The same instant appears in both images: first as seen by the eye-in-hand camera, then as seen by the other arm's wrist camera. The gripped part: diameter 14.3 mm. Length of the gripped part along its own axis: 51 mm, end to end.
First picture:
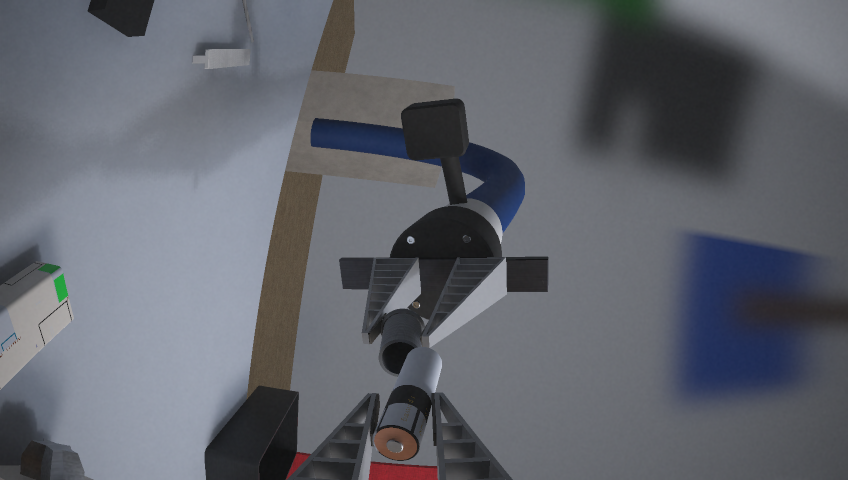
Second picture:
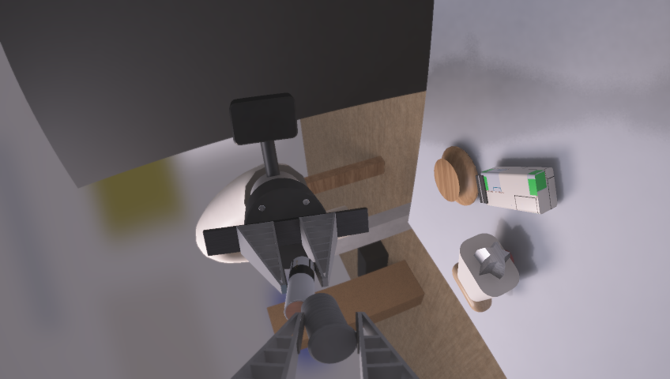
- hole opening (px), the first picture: (400, 358)
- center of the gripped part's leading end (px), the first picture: (424, 362)
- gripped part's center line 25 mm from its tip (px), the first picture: (411, 397)
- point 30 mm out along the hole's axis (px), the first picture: (397, 401)
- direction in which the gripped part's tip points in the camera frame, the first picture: [0.17, -0.24, 0.96]
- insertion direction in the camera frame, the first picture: [-0.01, -0.23, 0.97]
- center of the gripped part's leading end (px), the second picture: (299, 312)
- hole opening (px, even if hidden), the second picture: (319, 308)
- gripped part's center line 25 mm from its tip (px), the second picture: (301, 287)
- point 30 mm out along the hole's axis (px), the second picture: (308, 279)
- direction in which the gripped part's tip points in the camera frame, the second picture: [0.06, 0.22, -0.97]
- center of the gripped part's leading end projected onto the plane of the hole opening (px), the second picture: (299, 314)
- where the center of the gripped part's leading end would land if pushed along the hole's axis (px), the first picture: (424, 360)
